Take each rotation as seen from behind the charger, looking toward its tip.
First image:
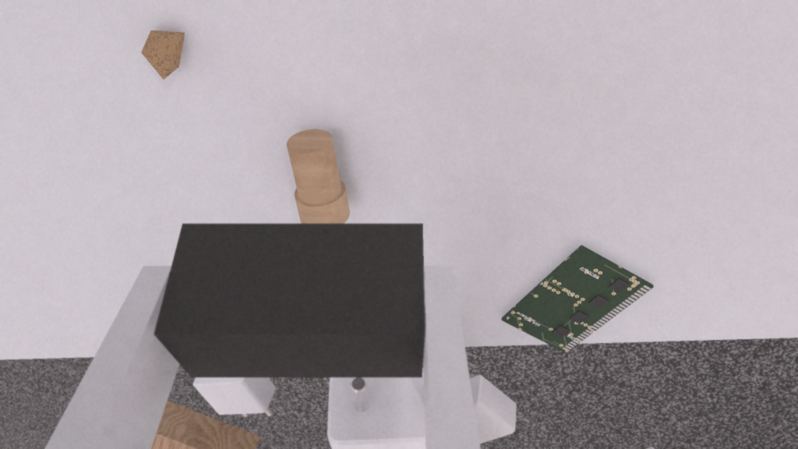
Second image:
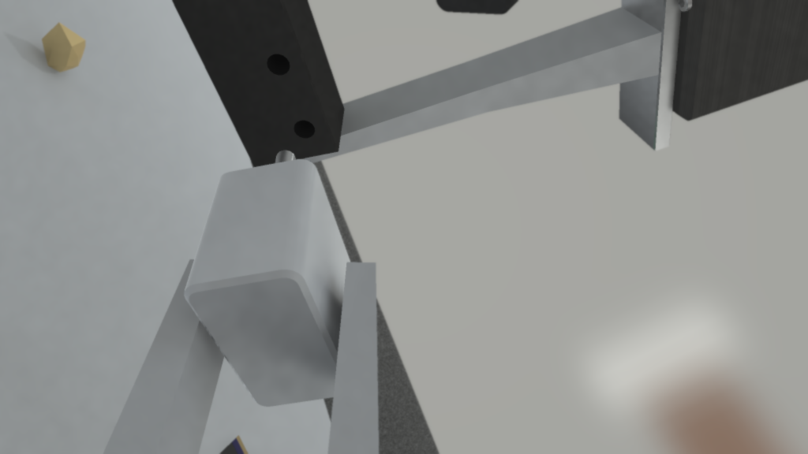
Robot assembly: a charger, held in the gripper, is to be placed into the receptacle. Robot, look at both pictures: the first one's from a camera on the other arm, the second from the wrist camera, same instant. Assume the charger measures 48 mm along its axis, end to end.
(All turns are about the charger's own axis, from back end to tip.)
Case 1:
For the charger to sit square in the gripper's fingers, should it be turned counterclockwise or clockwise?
Clockwise
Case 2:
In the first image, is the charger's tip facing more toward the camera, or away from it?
Toward
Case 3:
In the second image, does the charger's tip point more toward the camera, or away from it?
Away
